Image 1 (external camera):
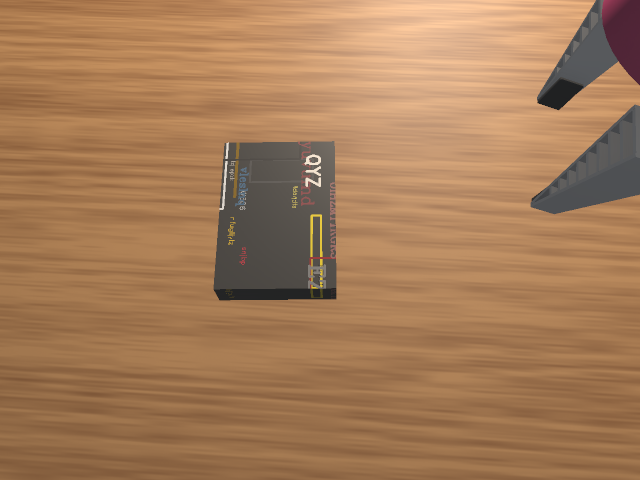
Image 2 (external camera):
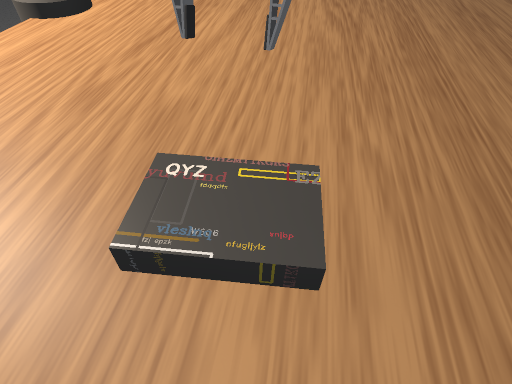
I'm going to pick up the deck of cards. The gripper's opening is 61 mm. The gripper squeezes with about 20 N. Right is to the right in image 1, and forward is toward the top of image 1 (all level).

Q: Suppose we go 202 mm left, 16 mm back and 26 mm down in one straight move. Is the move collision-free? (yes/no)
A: no
